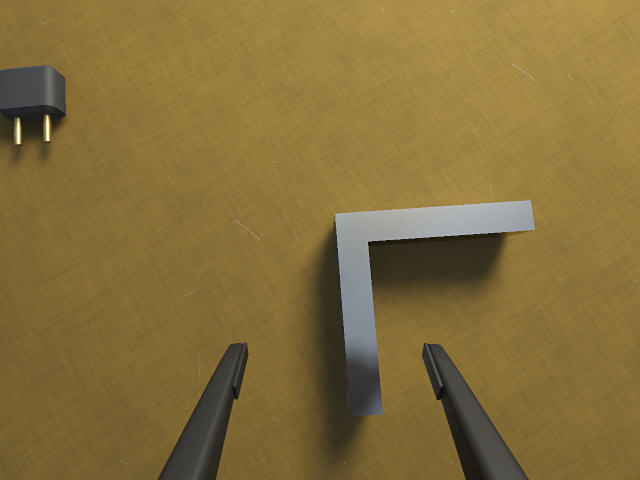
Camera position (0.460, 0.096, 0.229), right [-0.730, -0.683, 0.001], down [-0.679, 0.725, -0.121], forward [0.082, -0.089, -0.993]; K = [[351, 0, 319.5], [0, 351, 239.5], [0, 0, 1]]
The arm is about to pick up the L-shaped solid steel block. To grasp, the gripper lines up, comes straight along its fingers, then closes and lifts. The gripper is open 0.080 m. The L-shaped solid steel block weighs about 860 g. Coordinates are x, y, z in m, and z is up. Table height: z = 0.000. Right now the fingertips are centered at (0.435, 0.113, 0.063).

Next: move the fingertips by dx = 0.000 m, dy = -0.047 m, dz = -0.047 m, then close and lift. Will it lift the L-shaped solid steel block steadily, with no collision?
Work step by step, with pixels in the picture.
Open fingertips: (318, 275) and (451, 275)
Their height above the table: 0.016 m
Way in: clear.
The fingers overlap it by 0.020 m from their tips.
Width at the pads: 0.018 m
Once gripped, the pads press on it head-on.
Weight: about 860 g
Center of mass: (395, 269)
The pads can hold that.
Answer: Yes
